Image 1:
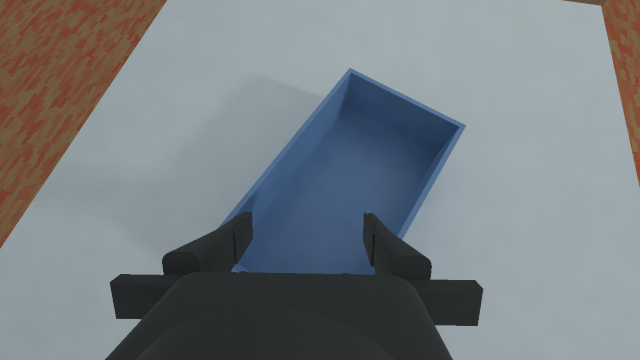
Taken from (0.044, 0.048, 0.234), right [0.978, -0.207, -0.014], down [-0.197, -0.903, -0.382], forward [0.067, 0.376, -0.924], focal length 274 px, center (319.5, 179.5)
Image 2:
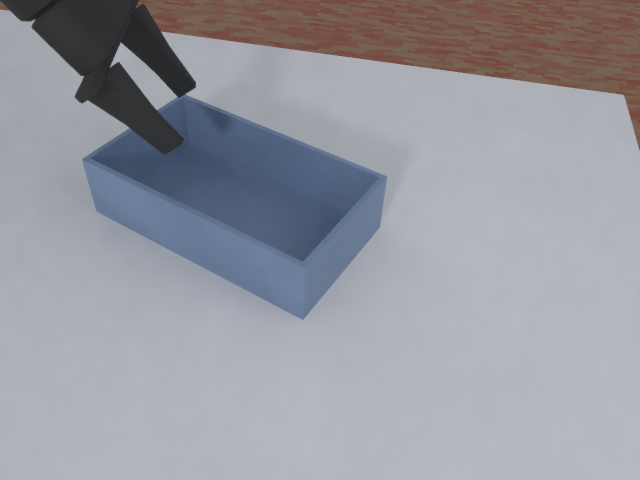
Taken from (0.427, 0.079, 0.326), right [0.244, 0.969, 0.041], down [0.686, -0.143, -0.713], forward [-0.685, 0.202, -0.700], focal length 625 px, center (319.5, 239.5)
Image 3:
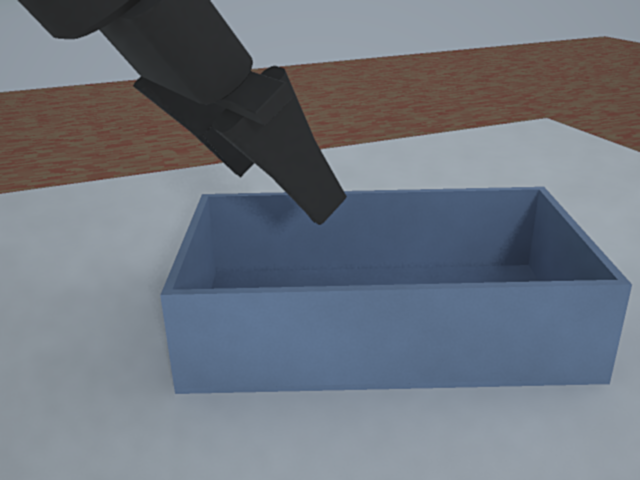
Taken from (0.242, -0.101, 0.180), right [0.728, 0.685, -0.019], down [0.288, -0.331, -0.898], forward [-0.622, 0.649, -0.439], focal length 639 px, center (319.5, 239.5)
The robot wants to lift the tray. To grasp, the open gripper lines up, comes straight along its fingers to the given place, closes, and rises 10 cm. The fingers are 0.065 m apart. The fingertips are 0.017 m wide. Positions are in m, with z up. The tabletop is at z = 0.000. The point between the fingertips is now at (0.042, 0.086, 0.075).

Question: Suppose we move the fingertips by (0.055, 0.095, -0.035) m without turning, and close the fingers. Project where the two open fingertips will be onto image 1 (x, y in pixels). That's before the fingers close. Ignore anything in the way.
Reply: (313, 113) and (390, 114)

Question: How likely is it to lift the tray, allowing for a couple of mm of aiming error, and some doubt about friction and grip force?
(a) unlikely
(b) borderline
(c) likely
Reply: a
